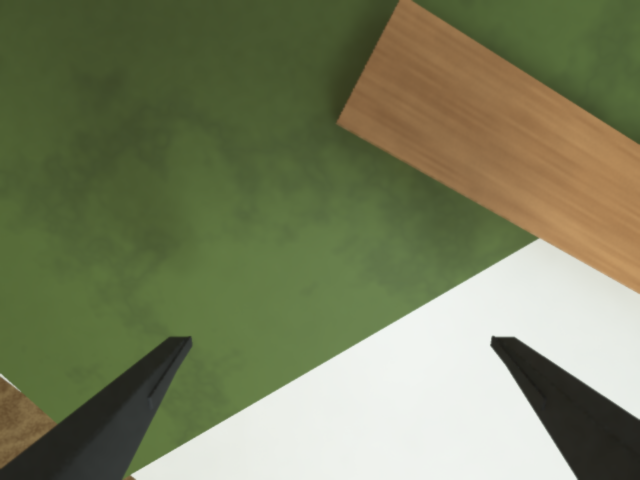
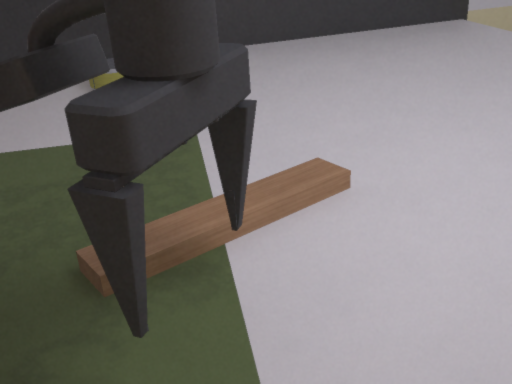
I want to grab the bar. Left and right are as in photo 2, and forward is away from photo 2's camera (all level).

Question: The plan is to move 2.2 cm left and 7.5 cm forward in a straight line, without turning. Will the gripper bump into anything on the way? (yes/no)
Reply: no
